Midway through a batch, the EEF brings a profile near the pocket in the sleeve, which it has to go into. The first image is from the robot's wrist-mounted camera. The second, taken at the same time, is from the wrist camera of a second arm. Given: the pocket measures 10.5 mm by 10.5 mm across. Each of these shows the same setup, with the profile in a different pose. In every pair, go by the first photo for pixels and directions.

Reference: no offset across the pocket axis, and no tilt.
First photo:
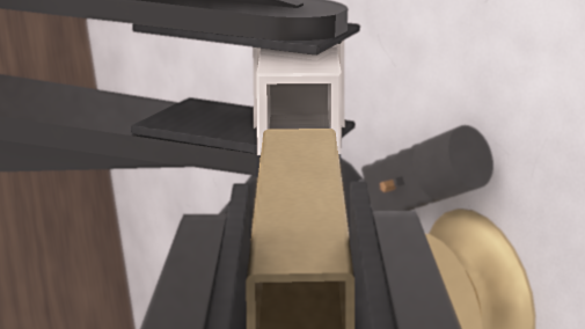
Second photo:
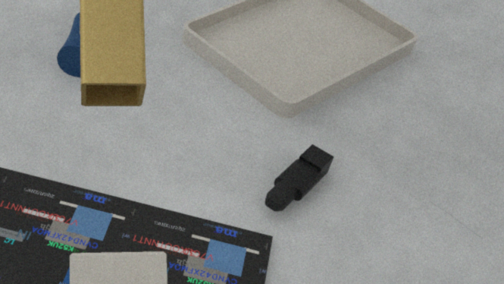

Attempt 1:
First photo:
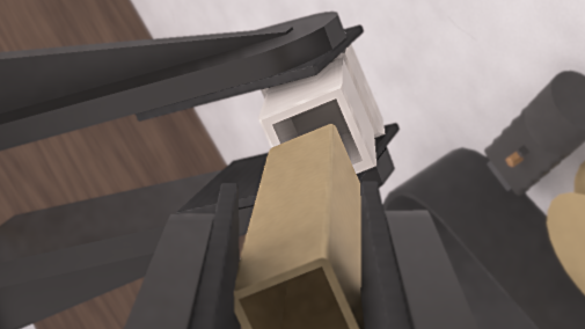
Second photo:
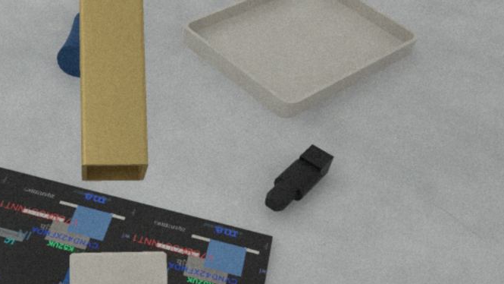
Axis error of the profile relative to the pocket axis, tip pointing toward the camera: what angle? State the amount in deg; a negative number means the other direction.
0.0
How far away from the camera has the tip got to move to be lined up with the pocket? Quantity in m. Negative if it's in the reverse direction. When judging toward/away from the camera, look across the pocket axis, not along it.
0.0001

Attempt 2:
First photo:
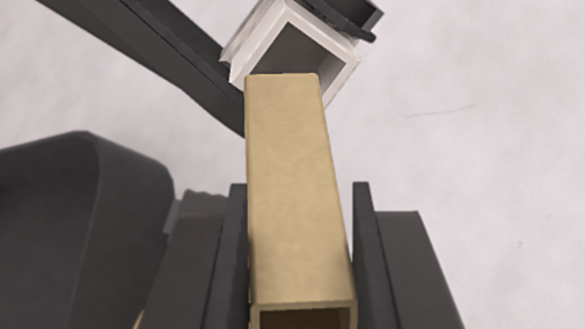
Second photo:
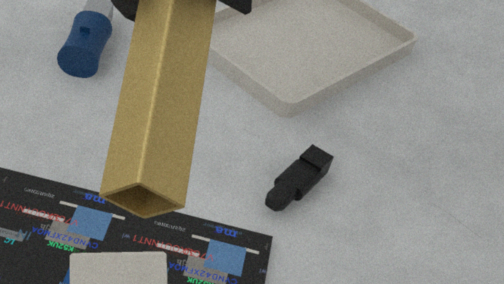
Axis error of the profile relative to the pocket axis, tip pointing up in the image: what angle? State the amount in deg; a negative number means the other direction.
15.6
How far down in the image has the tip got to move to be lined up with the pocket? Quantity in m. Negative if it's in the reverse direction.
-0.0034
